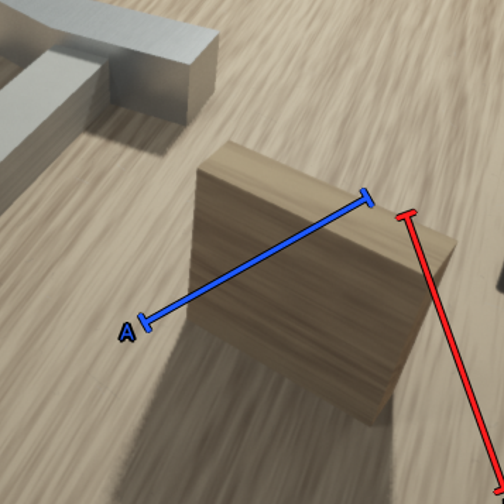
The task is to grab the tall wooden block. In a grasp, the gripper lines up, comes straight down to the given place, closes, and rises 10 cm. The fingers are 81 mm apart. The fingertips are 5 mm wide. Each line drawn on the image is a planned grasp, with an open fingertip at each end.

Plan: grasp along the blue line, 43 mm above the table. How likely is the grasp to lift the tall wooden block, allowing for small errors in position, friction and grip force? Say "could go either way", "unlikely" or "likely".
likely
